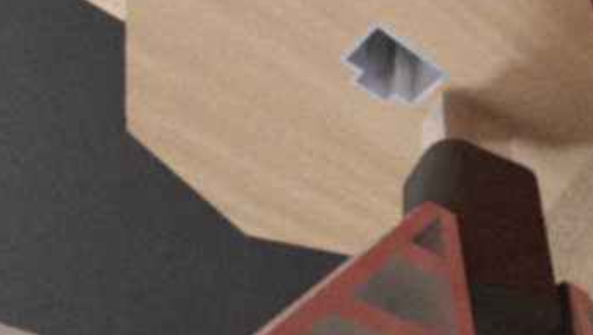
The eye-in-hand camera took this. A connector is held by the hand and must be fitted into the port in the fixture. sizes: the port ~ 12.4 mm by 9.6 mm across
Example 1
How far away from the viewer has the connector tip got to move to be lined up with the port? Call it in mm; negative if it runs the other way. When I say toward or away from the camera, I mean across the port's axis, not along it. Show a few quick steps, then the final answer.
Tip at (464, 120), port at (395, 66)
Gap along the axis ≈ 0.9 mm
Pushed straight in, it lands at (463, 117)
Its miss has a component of 50.4 px away from the viewer
Scale that way ≈ 5.15 px/mm
Offset = 50.4 / 5.15 = 9.8 mm
So: -9.8
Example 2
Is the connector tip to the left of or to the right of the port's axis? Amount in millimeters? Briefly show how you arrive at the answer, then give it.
Tip at (464, 120), port at (395, 66)
Gap along the axis ≈ 0.9 mm
Pushed straight in, it lands at (463, 117)
Its miss has a component of 68.3 px to the right
Scale that way ≈ 6.59 px/mm
Offset = 68.3 / 6.59 = 10.4 mm
So: 10.4 mm right
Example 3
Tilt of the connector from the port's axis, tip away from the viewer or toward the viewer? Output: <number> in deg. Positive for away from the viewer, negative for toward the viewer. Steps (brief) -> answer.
Tip at (464, 120)
30 mm back along its center line: (476, 262)
If it were straight, that would be at (470, 278)
The difference has a component of 15.1 px toward the viewer
At about 4.33 px/mm, that's 15.1 / 4.33 = 3.5 mm
Its back end leans asin(3.5 / 30) = 7° that way, so its tip points away from the viewer
So: +7
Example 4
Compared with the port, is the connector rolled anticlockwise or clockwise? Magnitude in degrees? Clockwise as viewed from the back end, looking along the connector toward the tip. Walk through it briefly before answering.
Across its tip, its midline runs from (431, 106) to (495, 134)
Matched to the port, that would run from (436, 100) to (490, 140)
So it's rolled about 14° anticlockwise
So: 14° anticlockwise
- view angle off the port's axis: 40°
